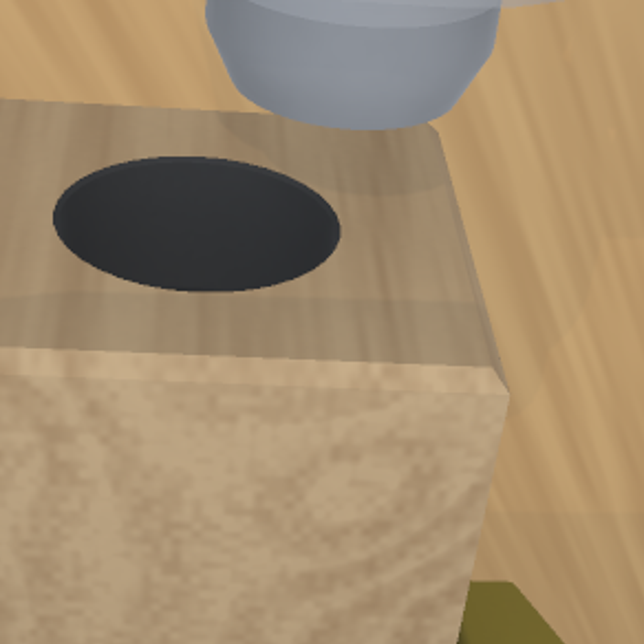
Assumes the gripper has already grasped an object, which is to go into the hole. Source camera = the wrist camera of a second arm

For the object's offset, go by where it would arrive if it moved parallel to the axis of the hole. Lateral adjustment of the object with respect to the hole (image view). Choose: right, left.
Left
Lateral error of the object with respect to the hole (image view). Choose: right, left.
Right
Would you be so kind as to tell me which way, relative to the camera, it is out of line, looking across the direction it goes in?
Away from the camera
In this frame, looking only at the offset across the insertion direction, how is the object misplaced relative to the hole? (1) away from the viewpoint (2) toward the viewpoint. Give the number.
1
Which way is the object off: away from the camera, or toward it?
away
